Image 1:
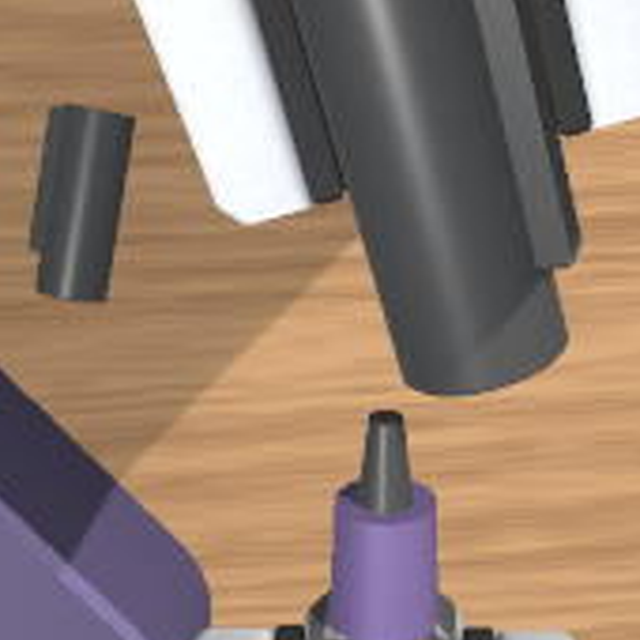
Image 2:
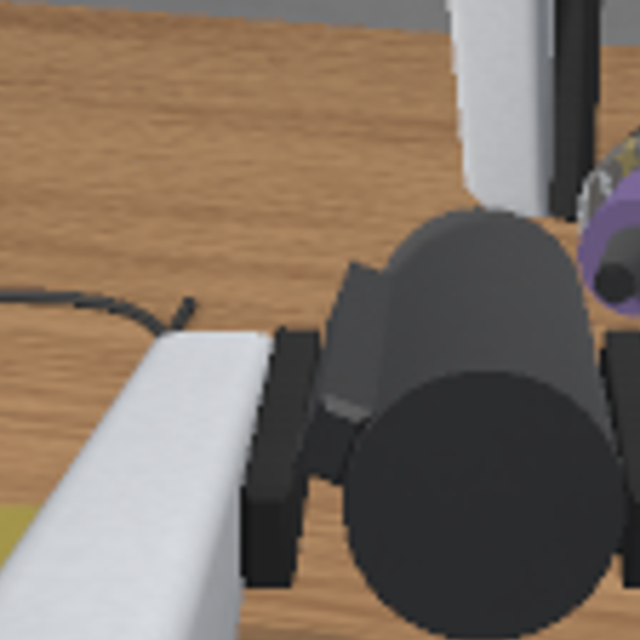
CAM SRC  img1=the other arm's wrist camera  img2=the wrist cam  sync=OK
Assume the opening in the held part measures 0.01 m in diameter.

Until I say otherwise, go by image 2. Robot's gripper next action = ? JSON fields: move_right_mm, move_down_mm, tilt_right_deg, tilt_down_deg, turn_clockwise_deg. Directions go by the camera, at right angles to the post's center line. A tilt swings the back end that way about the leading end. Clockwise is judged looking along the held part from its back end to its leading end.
{"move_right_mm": 7.3, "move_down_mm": -0.9, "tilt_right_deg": -16, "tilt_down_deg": -1, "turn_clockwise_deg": 0}
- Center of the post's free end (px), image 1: x=386, y=417
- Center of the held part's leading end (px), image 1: x=485, y=358
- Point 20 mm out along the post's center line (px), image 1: x=388, y=149
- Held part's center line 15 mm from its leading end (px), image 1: x=434, y=164
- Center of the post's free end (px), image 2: x=614, y=283
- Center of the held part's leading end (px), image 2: x=480, y=308
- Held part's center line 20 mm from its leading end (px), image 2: x=482, y=414
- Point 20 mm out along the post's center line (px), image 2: x=535, y=374
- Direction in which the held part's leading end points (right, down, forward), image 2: [-0.04, -0.11, 0.99]
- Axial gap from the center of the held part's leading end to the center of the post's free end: 4 mm
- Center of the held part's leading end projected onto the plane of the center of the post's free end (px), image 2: x=498, y=292
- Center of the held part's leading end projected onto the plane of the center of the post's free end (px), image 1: x=483, y=409
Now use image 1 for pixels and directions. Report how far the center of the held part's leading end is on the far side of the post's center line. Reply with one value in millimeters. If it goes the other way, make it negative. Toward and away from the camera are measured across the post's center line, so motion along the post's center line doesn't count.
2
